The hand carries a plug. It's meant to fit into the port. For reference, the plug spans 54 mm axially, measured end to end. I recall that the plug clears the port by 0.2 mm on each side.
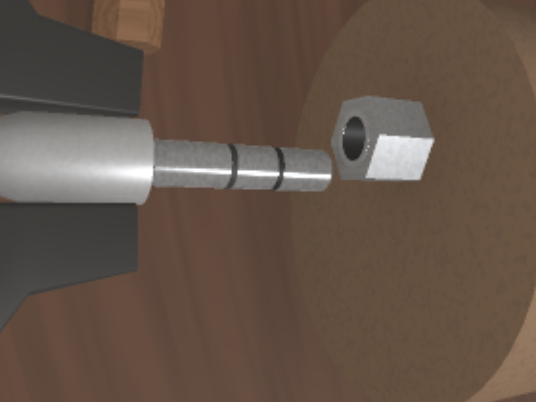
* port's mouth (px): (353, 138)
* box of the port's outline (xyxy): [342, 116, 365, 160]
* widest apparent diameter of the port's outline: 45 px
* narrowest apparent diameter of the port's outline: 23 px
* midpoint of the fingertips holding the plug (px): (113, 161)
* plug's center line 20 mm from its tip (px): (207, 165)
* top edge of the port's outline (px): (355, 116)
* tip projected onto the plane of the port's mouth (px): (337, 171)

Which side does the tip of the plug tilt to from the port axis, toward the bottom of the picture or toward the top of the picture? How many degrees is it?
1° down

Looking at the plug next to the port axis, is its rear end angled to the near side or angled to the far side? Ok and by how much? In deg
1° to the near side

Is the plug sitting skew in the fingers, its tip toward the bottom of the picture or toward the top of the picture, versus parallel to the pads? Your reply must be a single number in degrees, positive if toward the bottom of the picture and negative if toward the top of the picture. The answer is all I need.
+1

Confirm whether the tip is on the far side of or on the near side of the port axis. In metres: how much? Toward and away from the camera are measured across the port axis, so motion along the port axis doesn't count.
0.0042 m to the far side

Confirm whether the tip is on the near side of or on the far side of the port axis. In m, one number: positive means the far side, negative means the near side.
+0.0042
